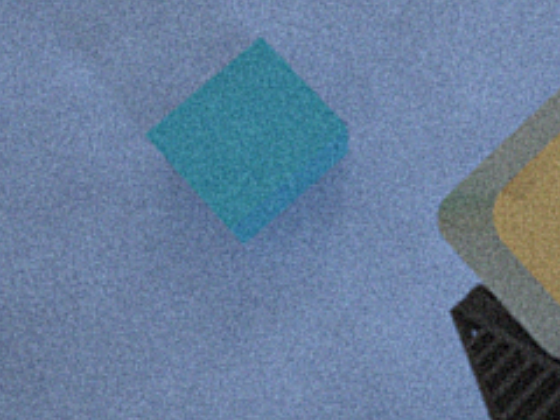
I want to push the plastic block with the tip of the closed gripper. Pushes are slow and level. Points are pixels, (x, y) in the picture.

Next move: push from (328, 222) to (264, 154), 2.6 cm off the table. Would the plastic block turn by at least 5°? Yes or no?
No
